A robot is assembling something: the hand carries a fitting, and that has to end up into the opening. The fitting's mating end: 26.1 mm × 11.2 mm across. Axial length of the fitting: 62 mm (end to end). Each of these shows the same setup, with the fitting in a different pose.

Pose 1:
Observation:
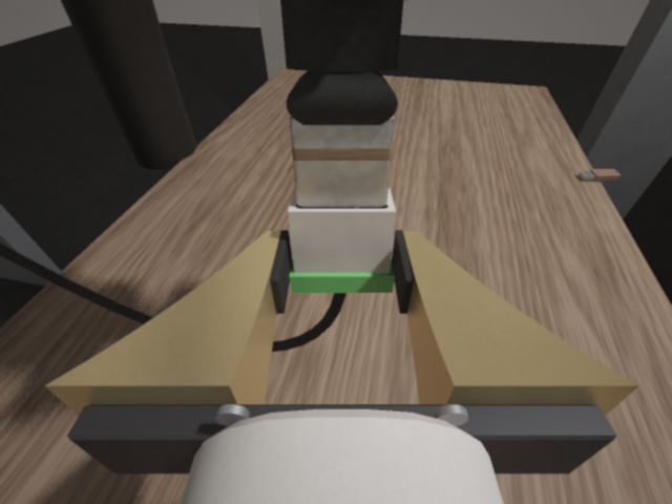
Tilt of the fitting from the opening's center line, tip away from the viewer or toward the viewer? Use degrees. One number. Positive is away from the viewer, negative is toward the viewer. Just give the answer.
0
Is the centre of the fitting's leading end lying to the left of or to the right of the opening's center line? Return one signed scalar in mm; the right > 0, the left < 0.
0.0
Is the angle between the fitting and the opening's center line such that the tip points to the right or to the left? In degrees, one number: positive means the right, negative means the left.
0

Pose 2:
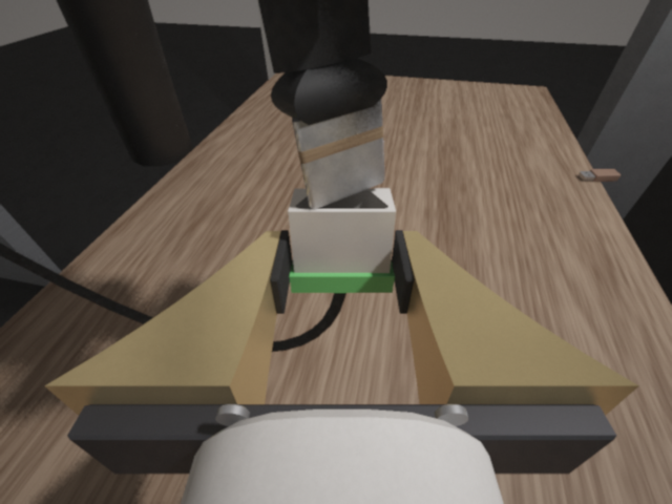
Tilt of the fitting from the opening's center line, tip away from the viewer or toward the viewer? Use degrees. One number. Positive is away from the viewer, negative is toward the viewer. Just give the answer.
2
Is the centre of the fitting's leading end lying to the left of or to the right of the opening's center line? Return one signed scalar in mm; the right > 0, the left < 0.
-0.2
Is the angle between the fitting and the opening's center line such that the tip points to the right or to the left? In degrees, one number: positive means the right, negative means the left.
7

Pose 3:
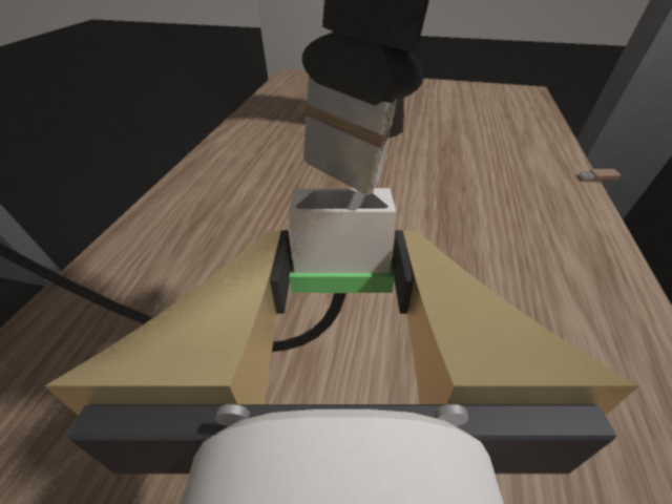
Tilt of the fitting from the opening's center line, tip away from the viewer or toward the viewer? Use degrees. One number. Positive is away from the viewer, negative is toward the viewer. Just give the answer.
4
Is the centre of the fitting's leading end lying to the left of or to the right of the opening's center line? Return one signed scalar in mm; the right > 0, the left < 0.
1.1
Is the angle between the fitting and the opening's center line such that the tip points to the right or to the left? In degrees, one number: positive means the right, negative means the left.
-8
